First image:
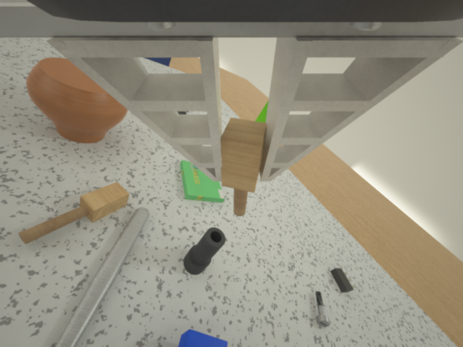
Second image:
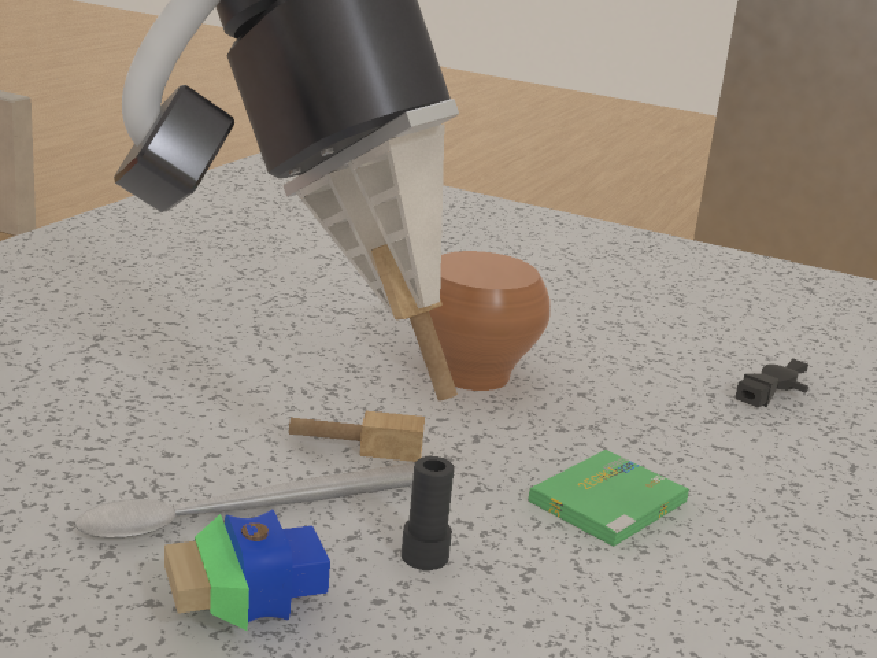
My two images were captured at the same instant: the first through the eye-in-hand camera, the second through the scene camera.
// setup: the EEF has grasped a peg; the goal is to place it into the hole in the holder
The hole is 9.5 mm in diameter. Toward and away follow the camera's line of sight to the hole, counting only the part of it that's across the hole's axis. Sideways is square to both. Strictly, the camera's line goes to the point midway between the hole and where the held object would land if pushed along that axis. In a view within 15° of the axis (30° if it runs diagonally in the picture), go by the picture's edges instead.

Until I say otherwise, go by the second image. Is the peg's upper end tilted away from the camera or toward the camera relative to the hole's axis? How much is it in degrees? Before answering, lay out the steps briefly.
If it were straight, the peg would be seen about 64° from end-on
It's seen about 83° from end-on
Its upper end leans 83 - 64 = 19° away from the camera, so its leading end points toward the camera
=> Away, 19°
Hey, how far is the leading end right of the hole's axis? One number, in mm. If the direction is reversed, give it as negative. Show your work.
Leading end at (447, 397), hole at (434, 465)
Gap along the axis ≈ 31.8 mm
Pushed straight in, it lands at (440, 467)
Its miss has a component of 6.1 px right
Scale that way ≈ 2.44 px/mm
Offset = 6.1 / 2.44 = 2.5 mm
=> 2.5
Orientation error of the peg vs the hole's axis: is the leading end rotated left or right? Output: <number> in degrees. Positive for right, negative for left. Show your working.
Leading end at (447, 397)
30 mm back along its center line: (423, 326)
If it were straight, that would be at (455, 328)
The difference has a component of 32.3 px left
At about 2.54 px/mm, that's 32.3 / 2.54 = 12.7 mm
Its upper end leans asin(12.7 / 30) = 25° that way, so its leading end points right
=> 25
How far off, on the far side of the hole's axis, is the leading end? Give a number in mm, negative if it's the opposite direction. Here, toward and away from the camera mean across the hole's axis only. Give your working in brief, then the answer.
The second image: leading end at (447, 397), hole at (434, 465)
The first image: leading end at (239, 210), hole at (216, 236)
Let g be the gap along the axis, d the offset away from the second image's camera, and s the offset to the right in the second image
s ≈ 2.5 mm
In the second image it looks 27.3 mm out along the axis: 0.87 g + 0.49 d = 27.3
In the first image it looks 1.1 mm across the axis (right is positive): -1.0 d + 0.02 s = 1.1
Solving: g = 32.0 mm, d = -1.0 mm
=> -1.0
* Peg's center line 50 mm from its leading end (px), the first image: (243, 158)
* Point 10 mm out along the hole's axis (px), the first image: (222, 229)
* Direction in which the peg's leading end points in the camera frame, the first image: [0.00, 0.65, 0.76]
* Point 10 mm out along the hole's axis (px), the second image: (436, 444)
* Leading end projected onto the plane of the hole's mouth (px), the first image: (218, 235)
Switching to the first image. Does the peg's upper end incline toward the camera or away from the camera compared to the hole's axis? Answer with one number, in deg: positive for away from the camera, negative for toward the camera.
-26
